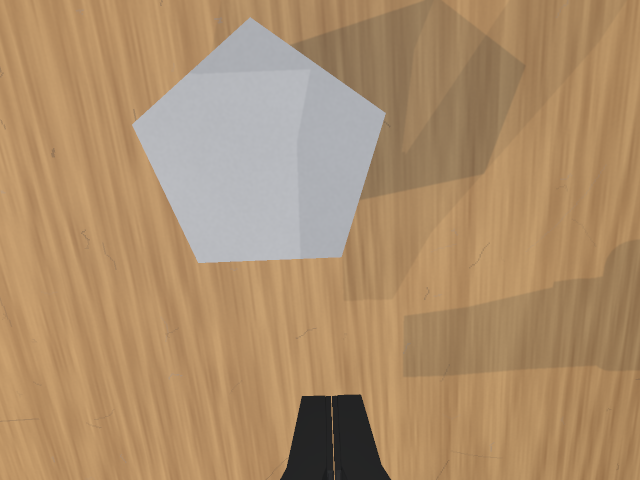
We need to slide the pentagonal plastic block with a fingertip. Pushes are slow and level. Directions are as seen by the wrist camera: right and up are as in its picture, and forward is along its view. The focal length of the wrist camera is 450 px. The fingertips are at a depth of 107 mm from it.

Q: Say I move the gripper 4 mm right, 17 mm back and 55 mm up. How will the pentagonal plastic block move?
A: It slides, and turns counterclockwise by about 30° (seen from above).

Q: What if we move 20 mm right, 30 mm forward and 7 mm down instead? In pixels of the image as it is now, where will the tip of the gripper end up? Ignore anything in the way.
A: [395, 411]

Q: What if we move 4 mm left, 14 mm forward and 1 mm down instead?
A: [316, 414]
